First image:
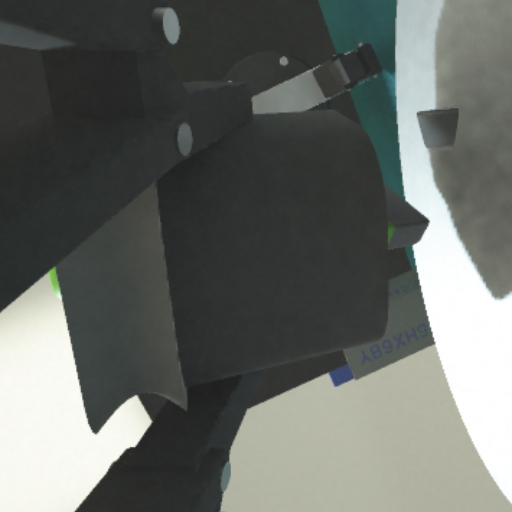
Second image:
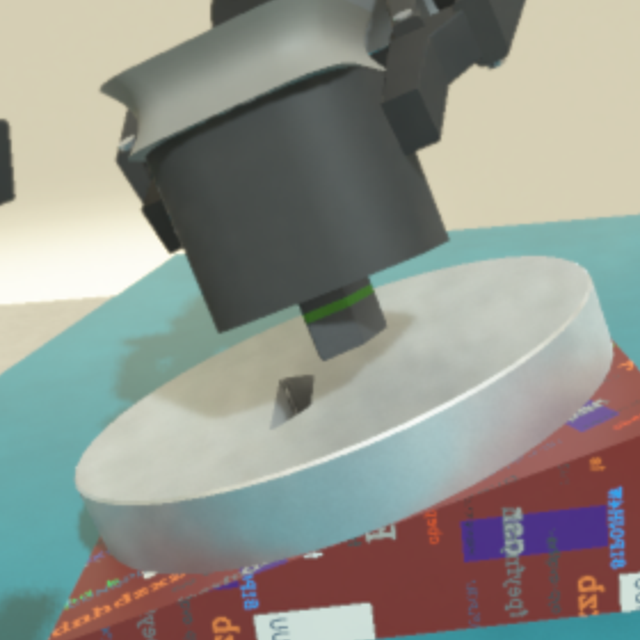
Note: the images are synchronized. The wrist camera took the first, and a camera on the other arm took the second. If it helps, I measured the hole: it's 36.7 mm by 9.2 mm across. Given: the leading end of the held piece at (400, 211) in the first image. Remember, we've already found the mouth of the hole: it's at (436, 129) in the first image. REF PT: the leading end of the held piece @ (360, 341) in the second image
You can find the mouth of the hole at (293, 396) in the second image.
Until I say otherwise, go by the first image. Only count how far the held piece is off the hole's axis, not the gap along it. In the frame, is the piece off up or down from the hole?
down
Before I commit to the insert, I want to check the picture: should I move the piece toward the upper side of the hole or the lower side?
Move it toward the upper side in the picture.
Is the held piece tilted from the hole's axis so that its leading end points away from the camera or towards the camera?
away
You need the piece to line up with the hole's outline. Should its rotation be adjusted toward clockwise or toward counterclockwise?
It should be adjusted toward counterclockwise.
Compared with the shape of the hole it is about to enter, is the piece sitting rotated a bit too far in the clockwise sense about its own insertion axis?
Yes
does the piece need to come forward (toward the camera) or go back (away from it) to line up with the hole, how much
forward, 9.9 mm
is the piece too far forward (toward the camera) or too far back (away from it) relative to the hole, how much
too far back, 9.9 mm
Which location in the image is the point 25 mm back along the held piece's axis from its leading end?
(296, 226)
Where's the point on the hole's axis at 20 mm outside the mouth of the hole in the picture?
(348, 137)
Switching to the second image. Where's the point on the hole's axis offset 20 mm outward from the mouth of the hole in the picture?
(259, 315)
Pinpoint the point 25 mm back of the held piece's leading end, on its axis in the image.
(316, 231)
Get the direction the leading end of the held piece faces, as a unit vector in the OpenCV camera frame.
[0.37, 0.92, 0.14]
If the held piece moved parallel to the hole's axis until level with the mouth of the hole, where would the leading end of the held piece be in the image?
(374, 377)
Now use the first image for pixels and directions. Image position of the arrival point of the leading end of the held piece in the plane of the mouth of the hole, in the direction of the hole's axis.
(434, 207)
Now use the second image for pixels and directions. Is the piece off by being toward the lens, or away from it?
Toward the lens, 10.3 mm.
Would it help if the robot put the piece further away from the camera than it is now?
Yes
